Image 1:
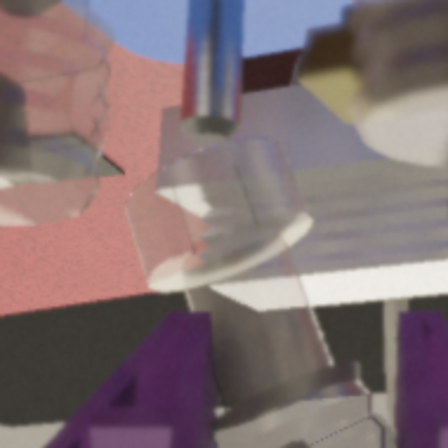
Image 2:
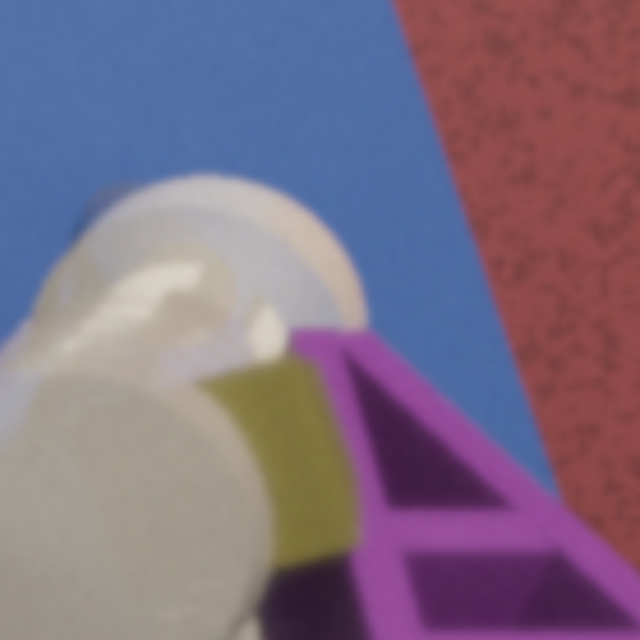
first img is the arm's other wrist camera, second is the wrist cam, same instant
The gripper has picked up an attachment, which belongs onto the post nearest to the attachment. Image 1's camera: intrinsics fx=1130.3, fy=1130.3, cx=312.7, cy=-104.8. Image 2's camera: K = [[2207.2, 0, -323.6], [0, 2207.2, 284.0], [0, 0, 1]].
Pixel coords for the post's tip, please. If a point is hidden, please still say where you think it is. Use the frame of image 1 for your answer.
[209, 139]
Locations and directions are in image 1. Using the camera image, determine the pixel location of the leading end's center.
[204, 177]
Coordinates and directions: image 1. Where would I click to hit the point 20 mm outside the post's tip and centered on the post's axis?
[199, 330]
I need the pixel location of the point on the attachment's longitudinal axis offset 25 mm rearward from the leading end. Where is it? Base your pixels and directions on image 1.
[287, 411]
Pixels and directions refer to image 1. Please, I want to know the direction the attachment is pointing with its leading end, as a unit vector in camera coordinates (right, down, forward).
[-0.37, -0.79, 0.49]
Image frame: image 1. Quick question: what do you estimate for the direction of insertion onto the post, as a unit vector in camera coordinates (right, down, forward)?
[0.00, -0.85, 0.53]
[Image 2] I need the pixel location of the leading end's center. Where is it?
[209, 325]
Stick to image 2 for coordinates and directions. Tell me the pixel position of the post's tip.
[188, 302]
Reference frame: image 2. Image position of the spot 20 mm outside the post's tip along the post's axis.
[273, 402]
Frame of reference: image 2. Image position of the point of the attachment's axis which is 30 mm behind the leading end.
[113, 481]
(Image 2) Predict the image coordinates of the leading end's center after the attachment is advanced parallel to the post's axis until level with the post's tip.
[192, 305]
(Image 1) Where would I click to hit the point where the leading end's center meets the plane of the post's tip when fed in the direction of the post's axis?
[206, 138]
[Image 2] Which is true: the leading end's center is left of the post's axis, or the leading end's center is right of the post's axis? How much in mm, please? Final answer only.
0 mm
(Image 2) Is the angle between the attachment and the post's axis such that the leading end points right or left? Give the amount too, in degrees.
Right, 22 deg
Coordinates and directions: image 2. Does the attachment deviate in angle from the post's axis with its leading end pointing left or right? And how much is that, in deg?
Right, 22 deg
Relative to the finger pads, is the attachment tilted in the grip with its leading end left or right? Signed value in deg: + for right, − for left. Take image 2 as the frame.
22
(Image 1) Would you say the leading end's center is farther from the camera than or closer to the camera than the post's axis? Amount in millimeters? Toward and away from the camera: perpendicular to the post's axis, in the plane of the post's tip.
0 mm
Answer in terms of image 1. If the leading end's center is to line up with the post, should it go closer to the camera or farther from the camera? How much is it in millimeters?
0 mm
